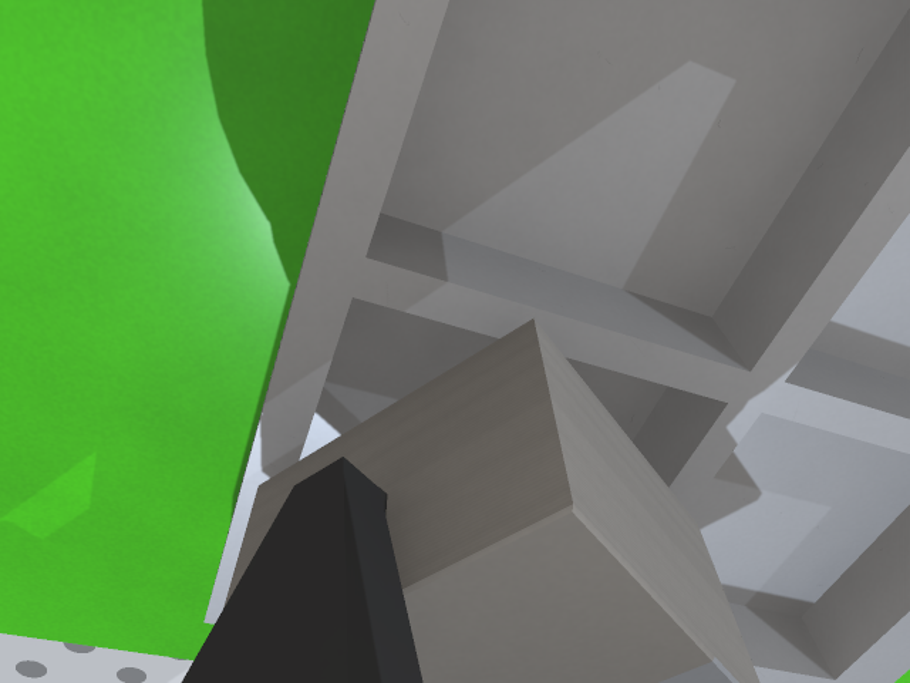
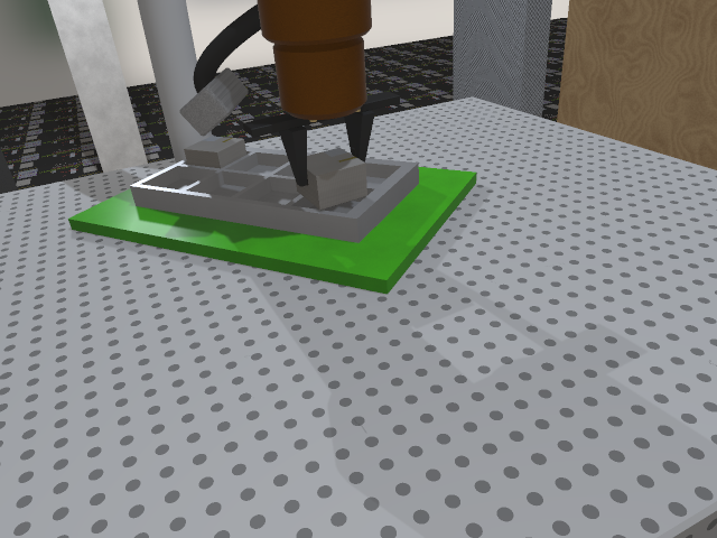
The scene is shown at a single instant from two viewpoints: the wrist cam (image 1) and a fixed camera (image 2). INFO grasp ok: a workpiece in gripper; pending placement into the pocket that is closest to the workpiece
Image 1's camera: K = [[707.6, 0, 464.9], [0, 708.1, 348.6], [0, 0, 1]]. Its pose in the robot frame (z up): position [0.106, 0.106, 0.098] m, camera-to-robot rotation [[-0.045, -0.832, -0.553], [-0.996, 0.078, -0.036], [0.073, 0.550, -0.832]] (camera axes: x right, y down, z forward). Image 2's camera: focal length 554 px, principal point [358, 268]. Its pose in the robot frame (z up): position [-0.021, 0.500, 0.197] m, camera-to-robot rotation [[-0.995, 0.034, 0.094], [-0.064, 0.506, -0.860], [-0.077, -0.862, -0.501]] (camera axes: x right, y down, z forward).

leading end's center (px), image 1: [486, 503]
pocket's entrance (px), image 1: [479, 497]
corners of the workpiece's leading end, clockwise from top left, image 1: [258, 483], [533, 316], [696, 522], [452, 634]
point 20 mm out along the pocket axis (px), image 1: [495, 629]
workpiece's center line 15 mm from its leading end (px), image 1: [493, 603]
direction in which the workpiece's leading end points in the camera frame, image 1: [-0.03, -0.57, 0.82]
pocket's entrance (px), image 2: [333, 197]
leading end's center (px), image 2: [331, 193]
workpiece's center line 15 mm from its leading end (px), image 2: [330, 175]
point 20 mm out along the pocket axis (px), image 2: [331, 172]
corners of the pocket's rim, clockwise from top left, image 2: [291, 205], [322, 182], [375, 188], [346, 213]
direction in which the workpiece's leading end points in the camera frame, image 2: [0.06, 0.84, 0.54]
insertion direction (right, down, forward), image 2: [0.08, 0.86, 0.50]
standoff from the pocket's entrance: 2.5 mm
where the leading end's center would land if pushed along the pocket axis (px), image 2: [332, 196]
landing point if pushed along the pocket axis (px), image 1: [484, 489]
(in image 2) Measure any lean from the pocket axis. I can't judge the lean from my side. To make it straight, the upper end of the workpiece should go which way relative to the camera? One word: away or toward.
away
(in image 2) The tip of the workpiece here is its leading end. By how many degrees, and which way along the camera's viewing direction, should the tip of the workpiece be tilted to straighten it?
2° toward the camera
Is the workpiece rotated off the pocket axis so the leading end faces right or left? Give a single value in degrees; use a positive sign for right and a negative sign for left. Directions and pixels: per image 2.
-1
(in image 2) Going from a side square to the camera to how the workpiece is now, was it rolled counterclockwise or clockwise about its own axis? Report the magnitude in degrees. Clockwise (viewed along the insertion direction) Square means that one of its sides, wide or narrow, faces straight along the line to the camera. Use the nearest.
25° counterclockwise
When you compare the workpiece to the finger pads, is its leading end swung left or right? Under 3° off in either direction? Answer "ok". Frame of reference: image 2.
ok
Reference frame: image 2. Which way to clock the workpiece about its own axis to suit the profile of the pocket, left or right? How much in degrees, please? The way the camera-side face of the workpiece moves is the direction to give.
34° right
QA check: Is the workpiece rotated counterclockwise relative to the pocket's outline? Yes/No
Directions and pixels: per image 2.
No
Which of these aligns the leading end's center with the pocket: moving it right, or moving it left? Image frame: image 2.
right
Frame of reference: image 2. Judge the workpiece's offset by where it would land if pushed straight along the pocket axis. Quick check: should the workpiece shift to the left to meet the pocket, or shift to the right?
It should shift to the right.
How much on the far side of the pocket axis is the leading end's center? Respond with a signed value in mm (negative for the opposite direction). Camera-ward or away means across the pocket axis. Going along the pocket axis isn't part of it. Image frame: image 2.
+0.9
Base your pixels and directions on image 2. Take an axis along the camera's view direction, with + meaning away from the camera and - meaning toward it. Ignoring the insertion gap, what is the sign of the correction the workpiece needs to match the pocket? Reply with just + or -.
-
